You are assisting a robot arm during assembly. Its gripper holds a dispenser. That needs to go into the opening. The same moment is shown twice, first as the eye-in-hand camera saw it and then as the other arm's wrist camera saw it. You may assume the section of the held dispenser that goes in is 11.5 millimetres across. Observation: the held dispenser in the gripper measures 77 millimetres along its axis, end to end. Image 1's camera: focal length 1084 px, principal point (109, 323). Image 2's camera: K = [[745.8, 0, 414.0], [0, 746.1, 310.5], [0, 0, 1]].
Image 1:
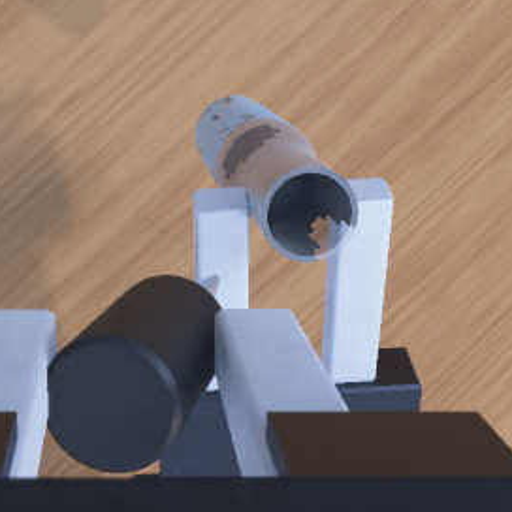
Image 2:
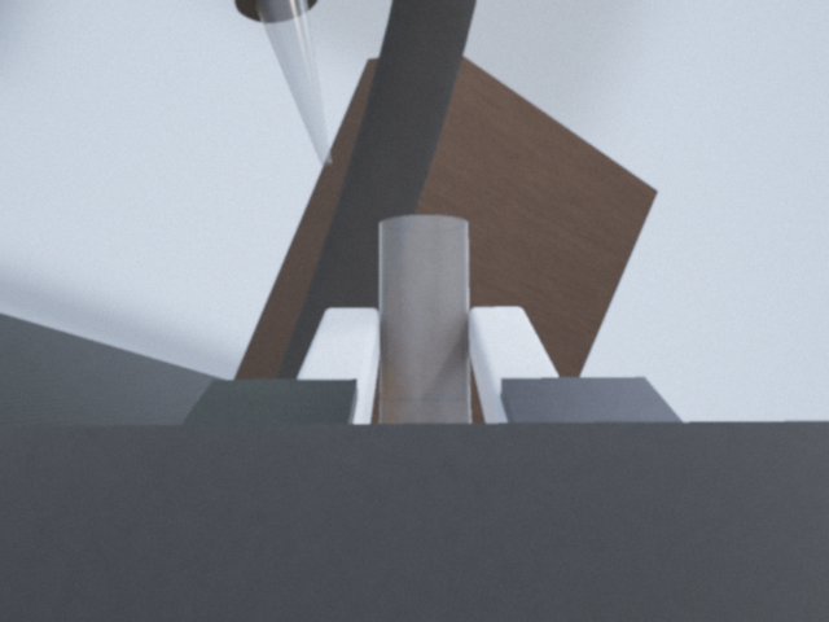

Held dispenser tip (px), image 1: (214, 279)
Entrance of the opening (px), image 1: (309, 214)
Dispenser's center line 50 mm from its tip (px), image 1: (155, 350)
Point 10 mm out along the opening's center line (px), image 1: (317, 223)
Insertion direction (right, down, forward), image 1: [0.01, -0.27, 0.96]
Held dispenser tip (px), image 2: (326, 164)
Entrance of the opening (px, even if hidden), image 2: (423, 224)
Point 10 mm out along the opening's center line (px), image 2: (423, 181)
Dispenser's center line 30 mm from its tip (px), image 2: (291, 38)
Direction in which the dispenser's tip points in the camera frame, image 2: [0.27, 0.96, -0.10]
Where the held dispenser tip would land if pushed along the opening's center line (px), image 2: (326, 215)
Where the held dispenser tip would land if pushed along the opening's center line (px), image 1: (209, 267)
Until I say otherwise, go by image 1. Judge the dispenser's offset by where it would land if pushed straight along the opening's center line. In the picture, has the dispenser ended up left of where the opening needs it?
Yes
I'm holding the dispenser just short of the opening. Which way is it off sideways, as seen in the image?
Left.
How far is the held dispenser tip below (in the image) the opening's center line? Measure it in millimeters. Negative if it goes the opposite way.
11.3
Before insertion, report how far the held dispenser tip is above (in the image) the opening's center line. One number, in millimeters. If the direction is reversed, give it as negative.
-11.3
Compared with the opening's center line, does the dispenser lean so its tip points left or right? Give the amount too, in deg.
Right, 16°
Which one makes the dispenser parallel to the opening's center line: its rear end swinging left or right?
Right
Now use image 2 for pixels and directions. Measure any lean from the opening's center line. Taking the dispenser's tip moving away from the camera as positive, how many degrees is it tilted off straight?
-2°
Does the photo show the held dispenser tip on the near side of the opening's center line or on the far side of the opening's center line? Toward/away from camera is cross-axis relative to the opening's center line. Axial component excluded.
Near side
